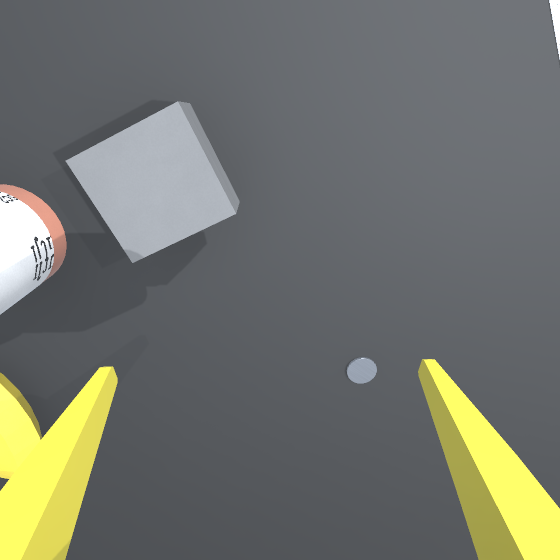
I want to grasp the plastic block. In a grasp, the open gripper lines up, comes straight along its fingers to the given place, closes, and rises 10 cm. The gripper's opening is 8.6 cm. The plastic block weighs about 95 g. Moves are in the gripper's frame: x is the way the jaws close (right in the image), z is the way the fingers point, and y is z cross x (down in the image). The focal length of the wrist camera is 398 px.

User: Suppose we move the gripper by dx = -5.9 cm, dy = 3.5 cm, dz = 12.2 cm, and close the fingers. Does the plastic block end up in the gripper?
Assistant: No

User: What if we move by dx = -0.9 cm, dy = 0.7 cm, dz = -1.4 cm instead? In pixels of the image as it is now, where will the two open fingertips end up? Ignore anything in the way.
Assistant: [71, 434] and [399, 425]

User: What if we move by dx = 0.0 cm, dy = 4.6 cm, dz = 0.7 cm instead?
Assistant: [152, 439] and [386, 432]

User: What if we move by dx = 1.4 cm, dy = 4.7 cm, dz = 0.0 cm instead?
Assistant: [188, 459] and [429, 452]

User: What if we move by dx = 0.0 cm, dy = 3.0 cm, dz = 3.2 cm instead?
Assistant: [158, 358] and [378, 353]

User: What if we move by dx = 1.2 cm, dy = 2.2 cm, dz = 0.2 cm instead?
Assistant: [171, 412] and [438, 404]

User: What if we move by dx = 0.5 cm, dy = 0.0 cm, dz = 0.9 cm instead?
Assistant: [141, 348] and [428, 342]
